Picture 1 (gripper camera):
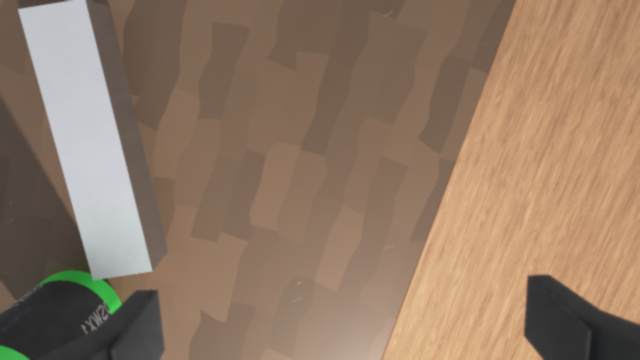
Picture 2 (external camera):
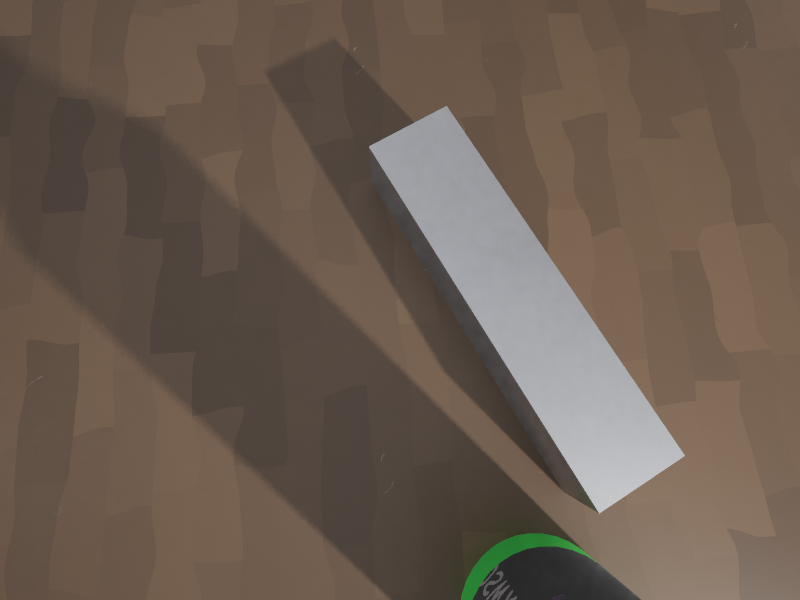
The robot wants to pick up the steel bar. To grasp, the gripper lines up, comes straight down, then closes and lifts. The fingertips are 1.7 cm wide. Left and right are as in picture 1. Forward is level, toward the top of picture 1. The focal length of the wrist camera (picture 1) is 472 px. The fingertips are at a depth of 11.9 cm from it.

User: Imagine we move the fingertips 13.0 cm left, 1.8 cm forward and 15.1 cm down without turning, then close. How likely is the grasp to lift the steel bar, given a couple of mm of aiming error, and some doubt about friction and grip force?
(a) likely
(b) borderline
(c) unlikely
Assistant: b
